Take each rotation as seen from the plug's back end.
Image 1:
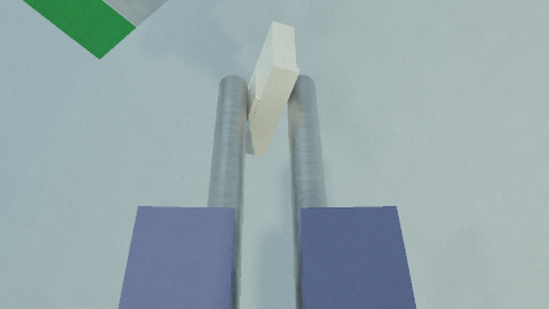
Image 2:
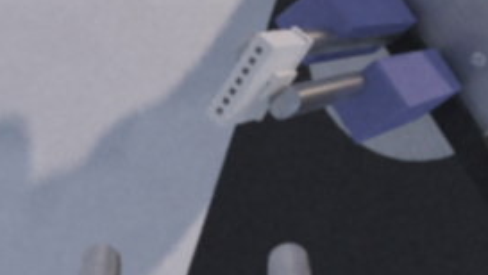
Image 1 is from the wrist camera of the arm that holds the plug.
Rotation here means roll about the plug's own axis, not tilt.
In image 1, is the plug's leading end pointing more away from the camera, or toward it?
Away

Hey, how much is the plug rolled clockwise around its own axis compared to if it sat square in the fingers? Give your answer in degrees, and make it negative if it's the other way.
18
